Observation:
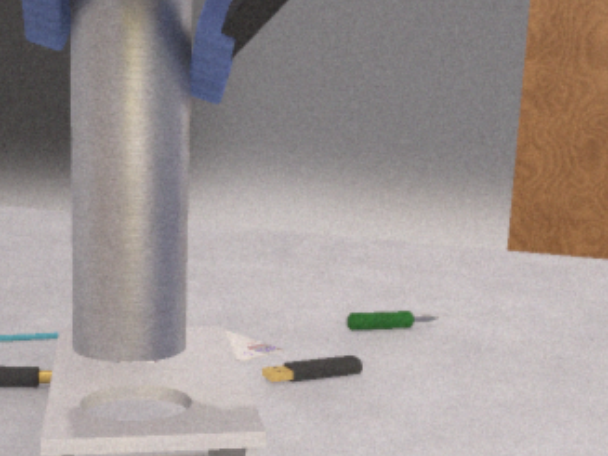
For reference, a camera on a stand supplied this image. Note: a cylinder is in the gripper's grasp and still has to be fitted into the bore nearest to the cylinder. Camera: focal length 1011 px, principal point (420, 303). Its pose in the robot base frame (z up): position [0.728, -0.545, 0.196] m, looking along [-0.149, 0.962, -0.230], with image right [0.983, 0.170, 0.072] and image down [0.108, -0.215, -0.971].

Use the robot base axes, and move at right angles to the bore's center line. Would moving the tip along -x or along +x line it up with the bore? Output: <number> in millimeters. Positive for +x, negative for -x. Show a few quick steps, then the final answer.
Move right ≈ 2.1 mm, along [0.91, 0.42, 0.00]
Move to the far side ≈ 3.4 mm, along [-0.42, 0.91, 0.00]
x: 2.1 × 0.91 + 3.4 × -0.42 = 0.5 mm
Answer: 0.5
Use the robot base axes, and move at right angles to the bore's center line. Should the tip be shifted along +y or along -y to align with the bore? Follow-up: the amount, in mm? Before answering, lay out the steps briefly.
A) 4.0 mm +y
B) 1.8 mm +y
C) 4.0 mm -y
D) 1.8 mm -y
Move right ≈ 2.1 mm, along [0.91, 0.42, 0.00]
Move to the far side ≈ 3.4 mm, along [-0.42, 0.91, 0.00]
y: 2.1 × 0.42 + 3.4 × 0.91 = 4.0 mm
Answer: A
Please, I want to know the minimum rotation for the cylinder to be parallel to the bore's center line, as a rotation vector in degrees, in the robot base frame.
[0, 0, 0]
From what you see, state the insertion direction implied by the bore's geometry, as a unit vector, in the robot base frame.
[0.00, 0.00, -1.00]
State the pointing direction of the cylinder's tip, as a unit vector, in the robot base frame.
[0.00, 0.00, -1.00]
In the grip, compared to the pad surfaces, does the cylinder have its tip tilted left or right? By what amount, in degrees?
15° right
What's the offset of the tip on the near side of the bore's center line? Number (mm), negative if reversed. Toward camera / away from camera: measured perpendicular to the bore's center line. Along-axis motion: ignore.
3.4
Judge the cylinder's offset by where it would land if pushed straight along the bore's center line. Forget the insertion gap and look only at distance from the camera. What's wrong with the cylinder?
Too close to the camera.
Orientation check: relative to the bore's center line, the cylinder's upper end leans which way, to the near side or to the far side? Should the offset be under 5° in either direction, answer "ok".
ok
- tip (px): (130, 346)
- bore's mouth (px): (137, 401)
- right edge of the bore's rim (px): (192, 400)
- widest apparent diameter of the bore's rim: 111 px
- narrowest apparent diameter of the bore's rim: 36 px
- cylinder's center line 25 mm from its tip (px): (130, 262)
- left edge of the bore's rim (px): (80, 403)
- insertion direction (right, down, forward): [-0.07, 0.97, 0.23]
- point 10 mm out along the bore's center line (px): (137, 370)
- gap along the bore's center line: 18.3 mm
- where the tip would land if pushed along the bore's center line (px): (129, 405)
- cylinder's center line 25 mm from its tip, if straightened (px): (130, 262)
